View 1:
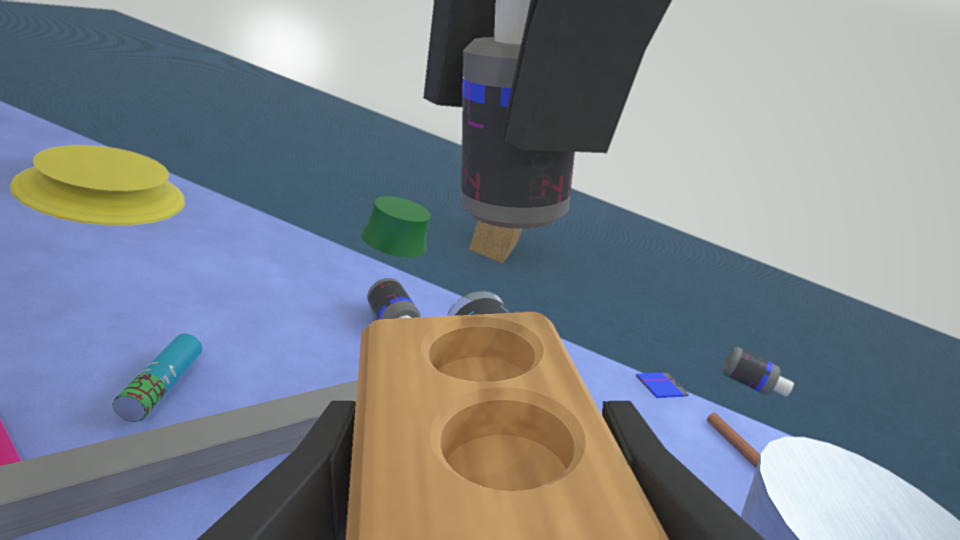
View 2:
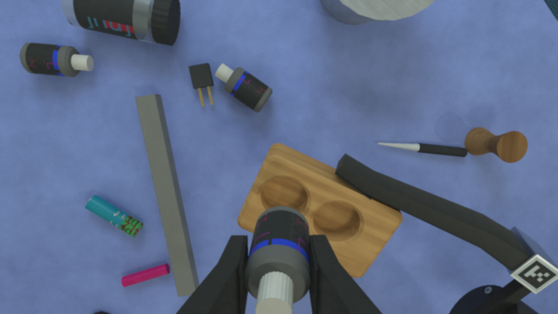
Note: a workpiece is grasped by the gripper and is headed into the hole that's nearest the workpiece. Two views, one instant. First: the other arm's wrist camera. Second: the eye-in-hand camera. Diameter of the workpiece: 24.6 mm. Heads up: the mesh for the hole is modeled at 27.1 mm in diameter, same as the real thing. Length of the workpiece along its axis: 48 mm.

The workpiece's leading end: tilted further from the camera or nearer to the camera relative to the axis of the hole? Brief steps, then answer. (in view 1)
Leading end at [514, 211]
30 mm back along its center line: [522, 75]
If it were straight, that would be at [521, 74]
The difference has a component of 0.6 px nearer to the camera
At about 0.46 px/mm, that's 0.6 / 0.46 = 1.3 mm
Its rear end leans asin(1.3 / 30) = 2° that way, so its leading end points further from the camera
So: Further
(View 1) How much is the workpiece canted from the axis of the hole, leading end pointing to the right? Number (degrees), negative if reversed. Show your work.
Leading end at [514, 211]
30 mm back along its center line: [522, 75]
If it were straight, that would be at [521, 74]
The difference has a component of 1.3 px to the right
At about 4.82 px/mm, that's 1.3 / 4.82 = 0.3 mm
Its rear end leans asin(0.3 / 30) = 1° that way, so its leading end points to the left
So: -1
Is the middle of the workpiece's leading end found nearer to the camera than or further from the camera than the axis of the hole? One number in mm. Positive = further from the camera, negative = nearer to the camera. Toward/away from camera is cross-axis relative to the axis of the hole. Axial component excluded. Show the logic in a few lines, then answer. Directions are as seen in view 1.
View 1: leading end at [514, 211], hole at [482, 346]
View 2: leading end at [282, 226], hole at [283, 200]
Let g be the gap along the axis, d the offset away from view 1's camera, and s the offset to the right in view 1
s ≈ 6.4 mm
In view 1 it looks 30.8 mm out along the axis: 0.85 g + 0.52 d - 0.01 s = 30.8
In view 2 it looks 1.9 mm across the axis (right is positive): -0.9 d + 0.43 s = 1.9
Solving: g = 35.7 mm, d = 0.9 mm
So: 0.9
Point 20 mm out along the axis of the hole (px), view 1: [484, 274]
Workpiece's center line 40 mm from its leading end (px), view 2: [275, 292]
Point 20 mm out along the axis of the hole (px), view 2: [279, 219]
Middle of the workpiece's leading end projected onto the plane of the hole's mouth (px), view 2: [288, 191]
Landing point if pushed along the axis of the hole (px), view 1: [507, 345]
